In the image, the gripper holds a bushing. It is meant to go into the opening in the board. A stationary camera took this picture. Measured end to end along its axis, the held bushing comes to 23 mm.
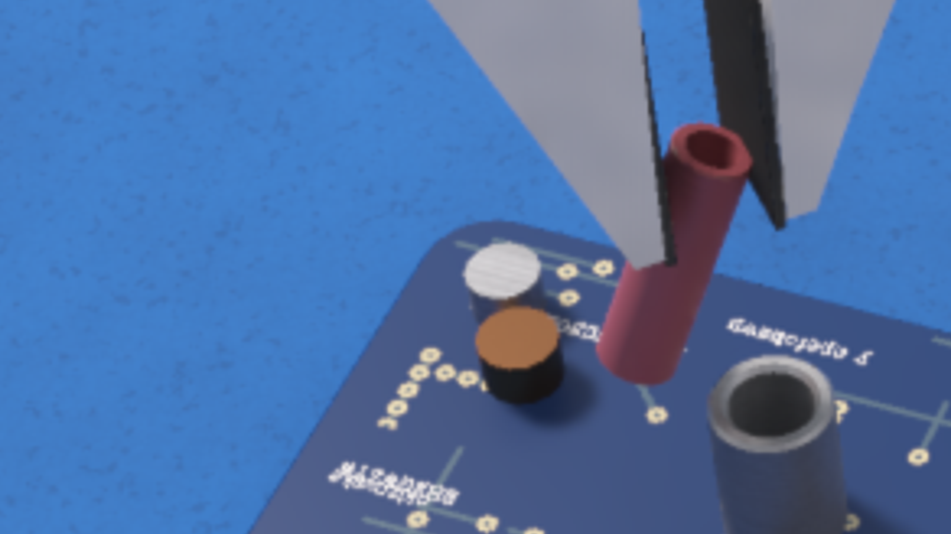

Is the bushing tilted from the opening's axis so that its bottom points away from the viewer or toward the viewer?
toward

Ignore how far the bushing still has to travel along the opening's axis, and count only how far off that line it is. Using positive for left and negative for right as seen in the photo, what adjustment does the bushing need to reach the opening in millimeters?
-10.5 mm

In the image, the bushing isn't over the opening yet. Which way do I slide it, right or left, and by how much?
Right, 10.5 mm

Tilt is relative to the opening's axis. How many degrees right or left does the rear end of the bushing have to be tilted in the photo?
22° left.

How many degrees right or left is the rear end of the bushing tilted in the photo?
22° right.

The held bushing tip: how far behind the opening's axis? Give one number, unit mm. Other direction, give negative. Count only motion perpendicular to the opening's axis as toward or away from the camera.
5.7

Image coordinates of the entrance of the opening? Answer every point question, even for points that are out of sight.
(770, 400)

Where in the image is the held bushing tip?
(636, 356)

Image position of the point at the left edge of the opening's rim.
(727, 406)

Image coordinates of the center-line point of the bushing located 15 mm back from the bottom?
(685, 223)

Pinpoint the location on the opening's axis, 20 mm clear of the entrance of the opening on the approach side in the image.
(749, 234)

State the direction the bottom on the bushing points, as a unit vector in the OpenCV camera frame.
[-0.32, 0.69, 0.64]

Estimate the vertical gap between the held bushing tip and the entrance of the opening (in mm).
1.5

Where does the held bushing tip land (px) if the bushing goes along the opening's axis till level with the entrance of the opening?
(638, 368)
